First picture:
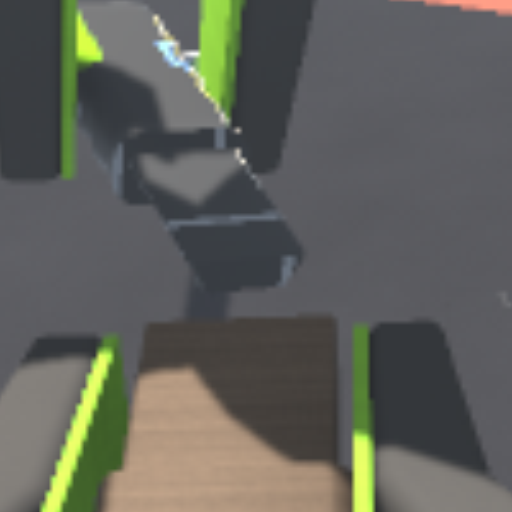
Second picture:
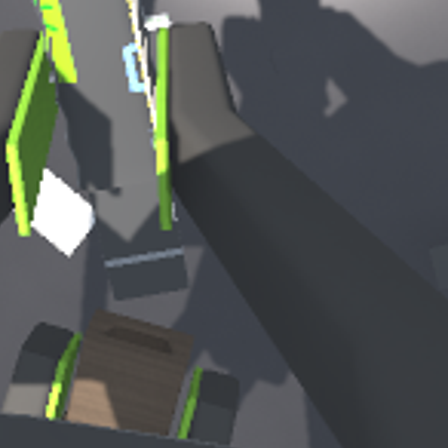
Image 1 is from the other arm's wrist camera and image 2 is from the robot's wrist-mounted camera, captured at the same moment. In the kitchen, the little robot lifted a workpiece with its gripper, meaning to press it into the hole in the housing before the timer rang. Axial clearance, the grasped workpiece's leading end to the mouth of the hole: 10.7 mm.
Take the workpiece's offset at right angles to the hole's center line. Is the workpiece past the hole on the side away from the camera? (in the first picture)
No

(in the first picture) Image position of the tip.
(247,274)

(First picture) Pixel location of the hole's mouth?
(244,359)

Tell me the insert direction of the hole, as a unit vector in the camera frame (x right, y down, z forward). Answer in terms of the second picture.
[-0.22, 0.90, 0.37]

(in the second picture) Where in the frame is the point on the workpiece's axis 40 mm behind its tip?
(99,48)

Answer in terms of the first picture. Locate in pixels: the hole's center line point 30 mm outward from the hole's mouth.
(256,196)

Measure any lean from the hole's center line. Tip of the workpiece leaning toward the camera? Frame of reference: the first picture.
No

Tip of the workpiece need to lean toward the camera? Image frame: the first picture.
Yes

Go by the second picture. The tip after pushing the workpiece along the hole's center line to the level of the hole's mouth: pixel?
(138,344)

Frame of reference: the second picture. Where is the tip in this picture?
(152,288)

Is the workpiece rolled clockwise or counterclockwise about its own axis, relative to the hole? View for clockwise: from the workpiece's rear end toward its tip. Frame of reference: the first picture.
Counterclockwise

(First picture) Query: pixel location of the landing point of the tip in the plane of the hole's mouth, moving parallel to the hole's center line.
(242,338)

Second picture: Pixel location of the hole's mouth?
(140,336)

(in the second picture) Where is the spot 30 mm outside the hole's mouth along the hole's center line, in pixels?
(181,173)

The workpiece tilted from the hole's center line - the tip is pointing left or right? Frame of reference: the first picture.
Right

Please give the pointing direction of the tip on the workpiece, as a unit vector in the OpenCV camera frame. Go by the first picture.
[0.39, 0.63, -0.67]

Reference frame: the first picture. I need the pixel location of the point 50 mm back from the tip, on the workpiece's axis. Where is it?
(101,40)

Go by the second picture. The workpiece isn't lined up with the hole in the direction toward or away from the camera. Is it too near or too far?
Too near

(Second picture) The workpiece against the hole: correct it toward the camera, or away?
away
